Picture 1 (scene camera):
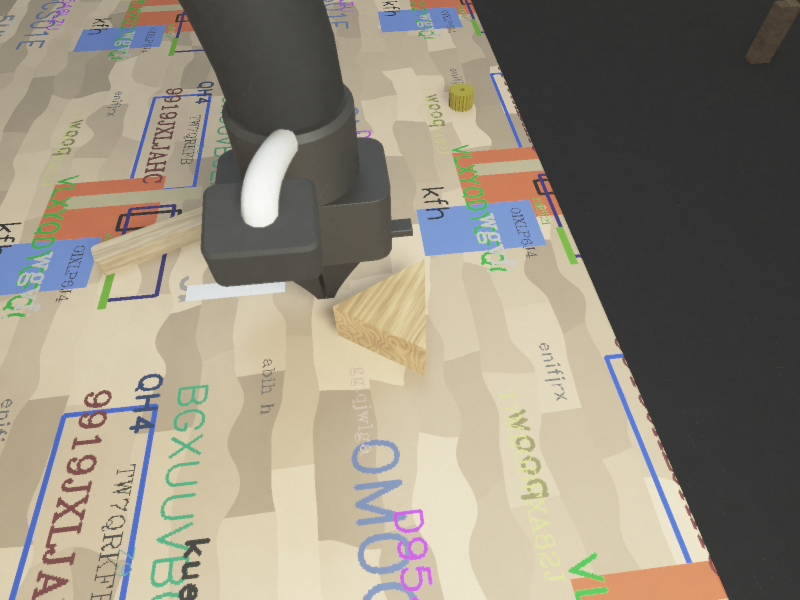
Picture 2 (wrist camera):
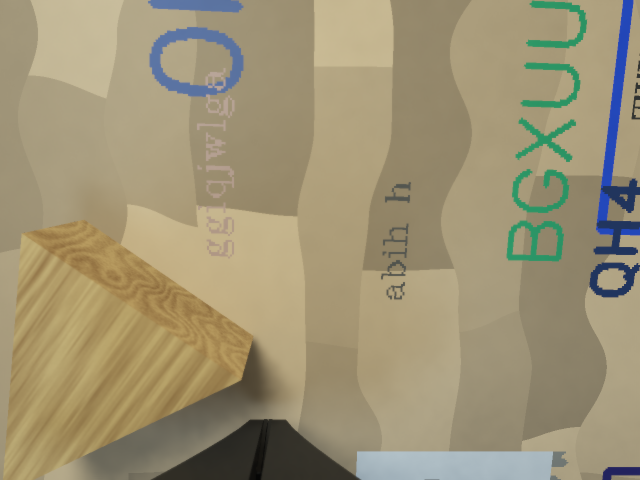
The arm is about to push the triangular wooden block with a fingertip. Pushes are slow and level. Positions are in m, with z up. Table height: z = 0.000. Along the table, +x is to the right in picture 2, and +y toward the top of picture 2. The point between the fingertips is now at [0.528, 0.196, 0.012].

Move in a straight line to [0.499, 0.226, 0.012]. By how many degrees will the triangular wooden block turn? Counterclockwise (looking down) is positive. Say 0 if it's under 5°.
23

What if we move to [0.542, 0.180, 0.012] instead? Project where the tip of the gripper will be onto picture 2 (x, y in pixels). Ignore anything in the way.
[309, 467]
